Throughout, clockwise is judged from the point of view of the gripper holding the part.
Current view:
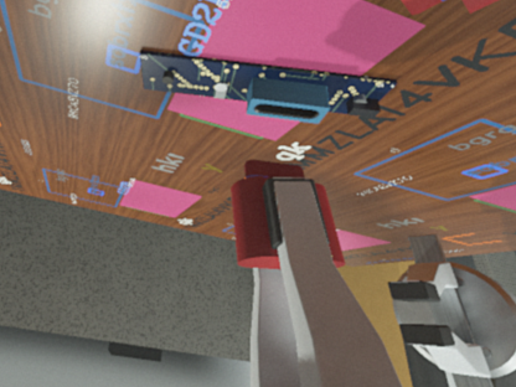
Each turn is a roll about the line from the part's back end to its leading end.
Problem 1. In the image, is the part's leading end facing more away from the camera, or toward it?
Away

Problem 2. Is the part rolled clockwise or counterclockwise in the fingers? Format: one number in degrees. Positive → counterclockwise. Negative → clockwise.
-13
